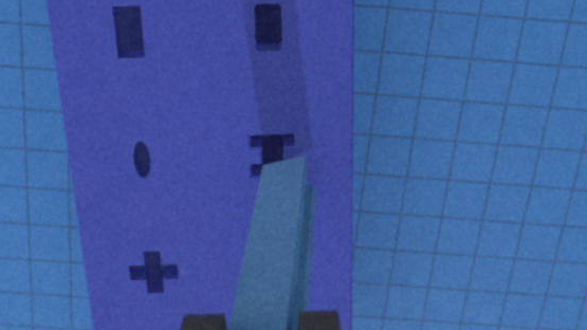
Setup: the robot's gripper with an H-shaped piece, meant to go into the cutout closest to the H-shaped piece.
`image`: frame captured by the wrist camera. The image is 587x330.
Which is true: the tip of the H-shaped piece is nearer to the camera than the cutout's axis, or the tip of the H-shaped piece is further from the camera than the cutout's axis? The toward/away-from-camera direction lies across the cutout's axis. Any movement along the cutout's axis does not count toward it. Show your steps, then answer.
Leading end at (289, 178), cutout at (272, 155)
Gap along the axis ≈ 3.0 mm
Pushed straight in, it lands at (289, 171)
Its miss has a component of 16.3 px further from the camera
Scale that way ≈ 5.16 px/mm
Offset = 16.3 / 5.16 = 3.2 mm
=> Further
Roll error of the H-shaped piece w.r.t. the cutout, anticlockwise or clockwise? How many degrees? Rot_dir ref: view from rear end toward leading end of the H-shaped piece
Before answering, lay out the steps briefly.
Across its leading end, its midline runs from (268, 183) to (310, 174)
Matched to the cutout, that would run from (268, 178) to (311, 178)
So it's rolled about 14° anticlockwise
=> Anticlockwise, 14°
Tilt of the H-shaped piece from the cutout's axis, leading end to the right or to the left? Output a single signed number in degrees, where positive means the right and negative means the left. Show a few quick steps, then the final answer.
Leading end at (289, 178)
30 mm back along its center line: (277, 267)
If it were straight, that would be at (294, 267)
The difference has a component of 17.3 px to the left
At about 6.96 px/mm, that's 17.3 / 6.96 = 2.5 mm
Its rear end leans asin(2.5 / 30) = 5° that way, so its leading end points to the right
=> 5
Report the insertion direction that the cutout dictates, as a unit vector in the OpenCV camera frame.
[0.00, -0.42, 0.91]
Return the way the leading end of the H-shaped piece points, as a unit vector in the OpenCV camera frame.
[0.09, -0.42, 0.90]
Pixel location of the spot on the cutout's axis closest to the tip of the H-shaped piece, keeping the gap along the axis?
(272, 162)
